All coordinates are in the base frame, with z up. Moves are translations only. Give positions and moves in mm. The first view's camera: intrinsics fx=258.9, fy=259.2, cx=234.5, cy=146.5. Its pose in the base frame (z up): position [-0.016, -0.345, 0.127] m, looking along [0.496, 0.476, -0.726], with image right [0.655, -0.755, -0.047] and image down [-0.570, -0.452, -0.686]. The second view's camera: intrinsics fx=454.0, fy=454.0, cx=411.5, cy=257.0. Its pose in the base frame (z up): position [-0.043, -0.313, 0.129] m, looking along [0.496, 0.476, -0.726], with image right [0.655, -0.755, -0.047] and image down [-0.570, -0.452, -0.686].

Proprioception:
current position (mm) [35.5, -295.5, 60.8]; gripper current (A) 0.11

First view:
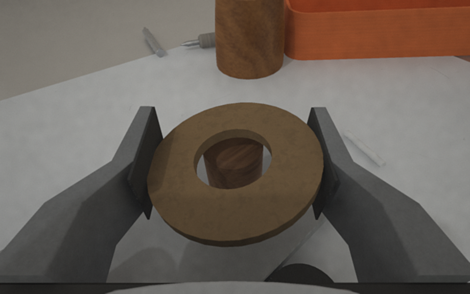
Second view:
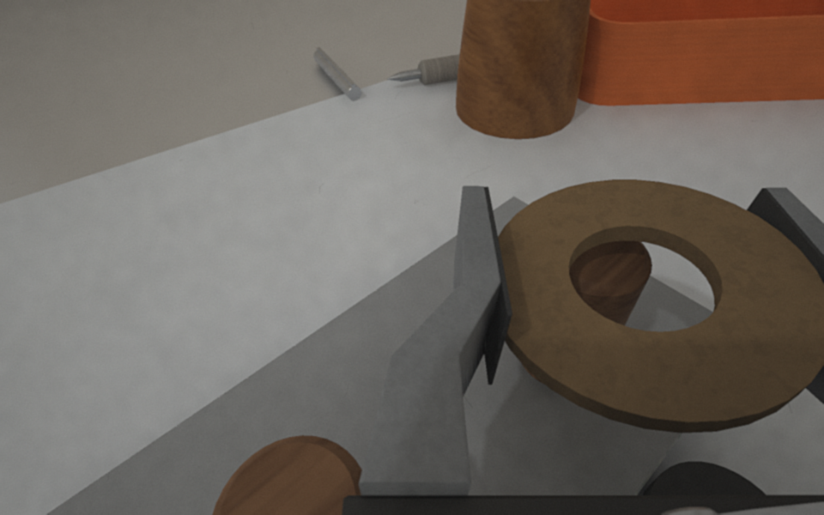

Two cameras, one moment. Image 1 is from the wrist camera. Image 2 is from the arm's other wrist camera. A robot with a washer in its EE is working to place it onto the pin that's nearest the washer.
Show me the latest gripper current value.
0.11 A
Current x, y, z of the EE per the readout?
[35.5, -295.5, 60.8]
